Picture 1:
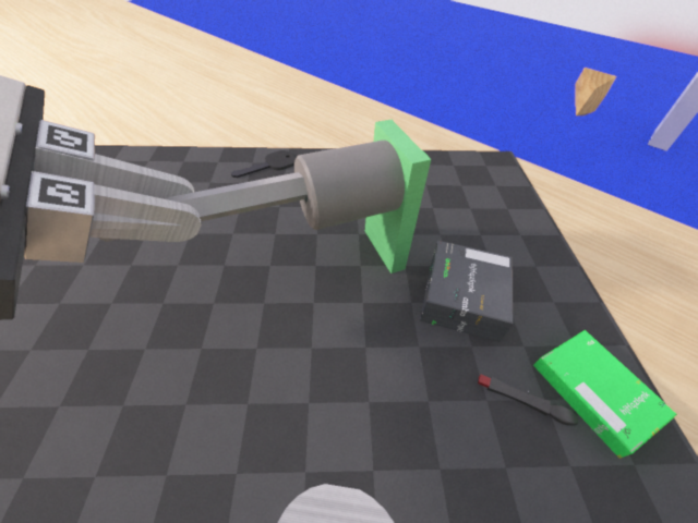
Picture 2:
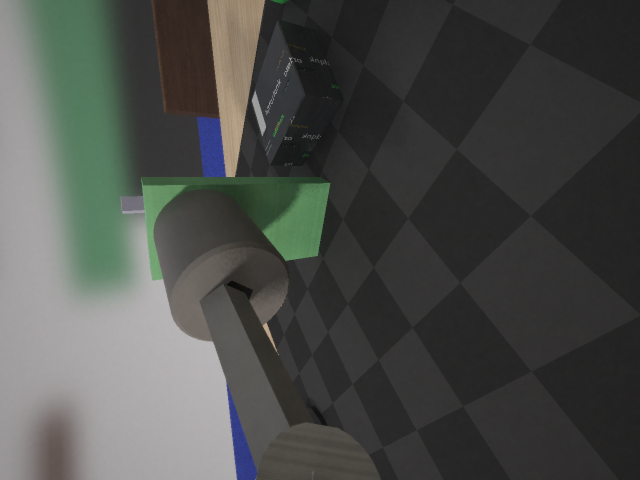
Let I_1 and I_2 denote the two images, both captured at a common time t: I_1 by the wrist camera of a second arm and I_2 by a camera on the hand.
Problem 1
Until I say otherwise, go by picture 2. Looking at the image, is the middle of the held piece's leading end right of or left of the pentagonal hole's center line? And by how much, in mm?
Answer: 2.5 mm left
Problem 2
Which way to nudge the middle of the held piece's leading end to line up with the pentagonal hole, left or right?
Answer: right
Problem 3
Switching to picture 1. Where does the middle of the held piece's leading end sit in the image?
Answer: x=302, y=185
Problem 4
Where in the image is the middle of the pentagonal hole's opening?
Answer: x=303, y=190
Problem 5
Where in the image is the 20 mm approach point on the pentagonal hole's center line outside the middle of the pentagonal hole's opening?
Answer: x=264, y=198
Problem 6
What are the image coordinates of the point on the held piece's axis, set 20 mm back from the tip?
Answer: x=263, y=193
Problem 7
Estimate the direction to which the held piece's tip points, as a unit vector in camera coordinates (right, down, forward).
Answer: [0.93, -0.26, 0.28]
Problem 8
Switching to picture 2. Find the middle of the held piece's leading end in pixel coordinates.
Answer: x=222, y=302
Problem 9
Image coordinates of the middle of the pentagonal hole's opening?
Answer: x=231, y=300
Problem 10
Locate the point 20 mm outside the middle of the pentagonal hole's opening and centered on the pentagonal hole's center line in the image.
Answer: x=252, y=344
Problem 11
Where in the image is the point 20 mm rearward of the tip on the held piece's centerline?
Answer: x=242, y=348
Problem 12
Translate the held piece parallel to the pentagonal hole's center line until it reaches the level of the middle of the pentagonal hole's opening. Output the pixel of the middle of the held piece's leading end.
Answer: x=222, y=302
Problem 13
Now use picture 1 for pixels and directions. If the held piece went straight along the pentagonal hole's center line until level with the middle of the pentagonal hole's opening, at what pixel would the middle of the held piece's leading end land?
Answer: x=303, y=185
